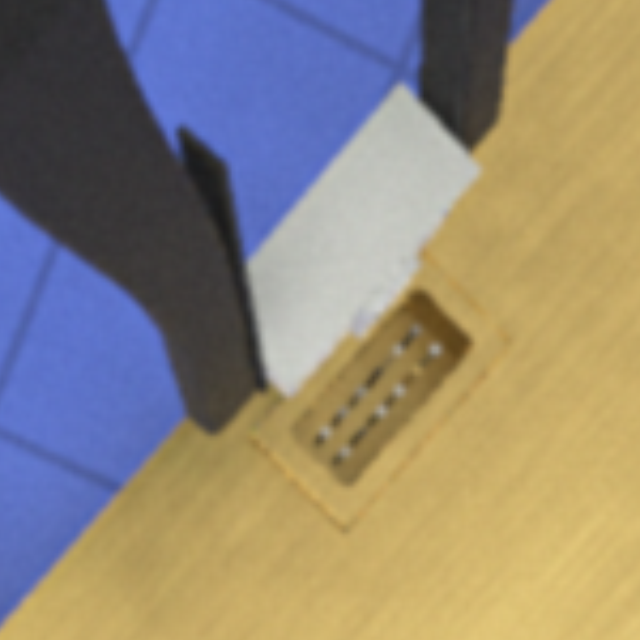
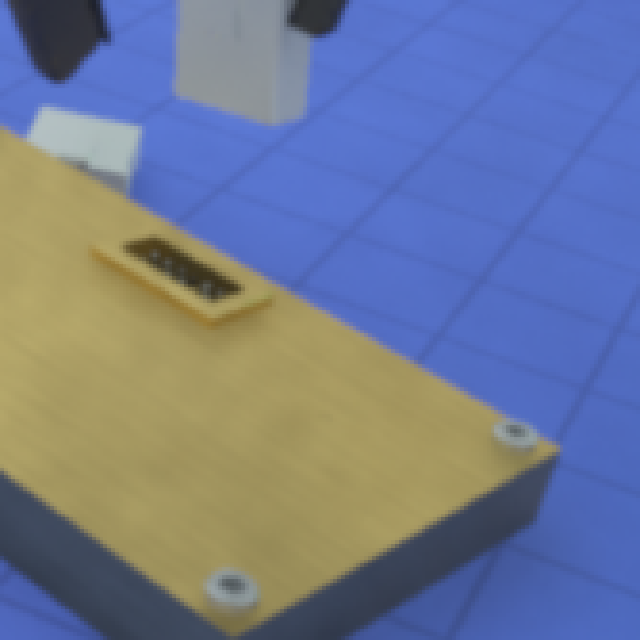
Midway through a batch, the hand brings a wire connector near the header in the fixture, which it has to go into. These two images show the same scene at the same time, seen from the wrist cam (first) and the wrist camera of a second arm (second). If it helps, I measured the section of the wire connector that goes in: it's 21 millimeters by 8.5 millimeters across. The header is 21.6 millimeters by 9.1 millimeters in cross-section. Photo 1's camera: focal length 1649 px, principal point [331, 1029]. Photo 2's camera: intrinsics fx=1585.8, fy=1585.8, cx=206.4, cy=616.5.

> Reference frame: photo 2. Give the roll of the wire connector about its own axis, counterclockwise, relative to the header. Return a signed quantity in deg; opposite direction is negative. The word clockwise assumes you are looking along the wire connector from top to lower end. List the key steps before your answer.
Across its lower end, its midline runs from [190, 90] to [289, 122]
Matched to the header, that would run from [190, 90] to [289, 122]
So it's rolled about 0°
Final answer: 0
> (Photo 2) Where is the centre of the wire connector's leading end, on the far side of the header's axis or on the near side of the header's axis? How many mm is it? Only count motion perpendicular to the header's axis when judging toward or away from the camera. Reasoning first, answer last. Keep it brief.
Photo 2: lower end at [238, 105], header at [182, 268]
Photo 1: lower end at [331, 281], header at [382, 388]
Let g be the gap along the axis, d the offset away from photo 2's camera, and s the offset to the right in photo 2
s ≈ 4.3 mm
In photo 2 it looks 26.3 mm out along the axis: 0.9 g + 0.44 d = 26.3
In photo 1 it looks -9.9 mm across the axis (right is positive): -0.81 d - 0.59 s = -9.9
Solving: g = 24.8 mm, d = 9.1 mm
Final answer: Far side, 9.1 mm
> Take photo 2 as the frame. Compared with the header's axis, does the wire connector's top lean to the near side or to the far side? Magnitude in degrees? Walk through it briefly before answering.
If it were straight, the wire connector would be seen about 69° from end-on
It's seen about 74° from end-on
Its top leans 74 - 69 = 5° to the far side, so its lower end points to the near side
Final answer: Far side, 5 degrees
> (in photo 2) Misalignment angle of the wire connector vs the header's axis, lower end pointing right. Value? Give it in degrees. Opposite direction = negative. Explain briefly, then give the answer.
Lower end at [238, 105]
10 mm back along its center line: [243, 40]
If it were straight, that would be at [250, 43]
The difference has a component of 7.6 px left
At about 6.47 px/mm, that's 7.6 / 6.47 = 1.2 mm
Its top leans asin(1.2 / 10) = 7° that way, so its lower end points right
Final answer: 7
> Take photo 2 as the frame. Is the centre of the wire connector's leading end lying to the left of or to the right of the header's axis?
Right
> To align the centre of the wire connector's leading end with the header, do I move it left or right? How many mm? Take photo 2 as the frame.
Left, 4.3 mm
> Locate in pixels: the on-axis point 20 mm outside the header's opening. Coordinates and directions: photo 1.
[413, 349]
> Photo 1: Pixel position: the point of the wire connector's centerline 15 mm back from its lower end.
[338, 258]
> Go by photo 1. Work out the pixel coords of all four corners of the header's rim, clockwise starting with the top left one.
[418, 283], [477, 344], [346, 491], [287, 432]
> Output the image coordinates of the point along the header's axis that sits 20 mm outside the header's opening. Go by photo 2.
[202, 152]
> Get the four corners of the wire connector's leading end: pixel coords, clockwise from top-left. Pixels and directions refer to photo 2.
[172, 95], [208, 85], [307, 117], [271, 127]
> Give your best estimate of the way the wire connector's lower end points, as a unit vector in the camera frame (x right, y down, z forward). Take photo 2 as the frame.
[-0.05, 0.83, 0.56]
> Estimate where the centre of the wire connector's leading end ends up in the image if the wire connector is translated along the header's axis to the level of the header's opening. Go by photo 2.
[212, 248]
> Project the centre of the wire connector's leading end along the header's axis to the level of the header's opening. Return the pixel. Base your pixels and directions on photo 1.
[303, 338]
